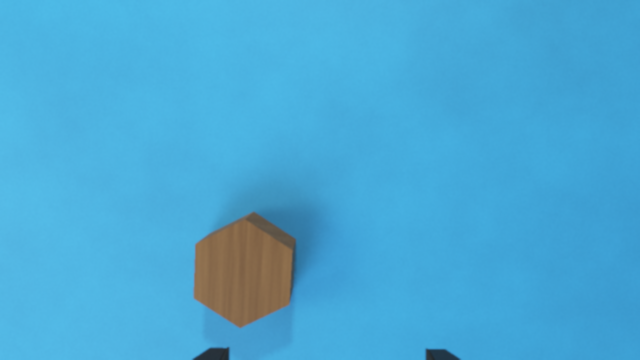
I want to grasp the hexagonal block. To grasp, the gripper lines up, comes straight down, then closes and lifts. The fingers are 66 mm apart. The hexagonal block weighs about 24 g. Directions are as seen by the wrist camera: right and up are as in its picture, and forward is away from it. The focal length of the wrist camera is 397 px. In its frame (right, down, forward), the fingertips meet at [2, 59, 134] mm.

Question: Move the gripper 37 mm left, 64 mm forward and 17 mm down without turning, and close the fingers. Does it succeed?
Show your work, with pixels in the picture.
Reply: Open fingertips: [185, 332] and [317, 332]
Their height above the table: 13 mm
Way in: clear.
Between the pads: nothing. They close 4 mm to the side of it.
Answer: No

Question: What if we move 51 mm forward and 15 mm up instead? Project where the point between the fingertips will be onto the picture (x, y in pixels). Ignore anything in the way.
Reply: [325, 273]
